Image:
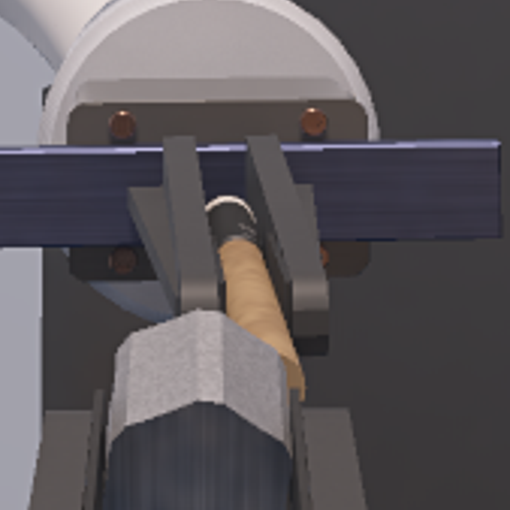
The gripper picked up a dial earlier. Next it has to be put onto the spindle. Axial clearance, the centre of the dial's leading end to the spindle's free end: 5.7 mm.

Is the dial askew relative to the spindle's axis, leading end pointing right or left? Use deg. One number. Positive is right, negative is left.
+6
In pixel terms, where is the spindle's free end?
(272, 387)
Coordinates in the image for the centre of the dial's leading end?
(197, 387)
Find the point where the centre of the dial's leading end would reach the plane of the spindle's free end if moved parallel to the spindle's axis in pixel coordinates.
(195, 371)
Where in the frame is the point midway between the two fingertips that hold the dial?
(197, 433)
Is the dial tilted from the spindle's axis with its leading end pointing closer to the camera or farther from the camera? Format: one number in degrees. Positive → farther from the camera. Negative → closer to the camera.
-19
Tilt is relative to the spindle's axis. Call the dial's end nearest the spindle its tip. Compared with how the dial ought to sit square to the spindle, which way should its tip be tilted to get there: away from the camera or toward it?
Away from the camera
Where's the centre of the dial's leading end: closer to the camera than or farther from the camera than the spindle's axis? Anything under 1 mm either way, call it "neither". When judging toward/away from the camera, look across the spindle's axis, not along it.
closer
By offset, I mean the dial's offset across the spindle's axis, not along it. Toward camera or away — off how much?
3.4 mm toward the camera.
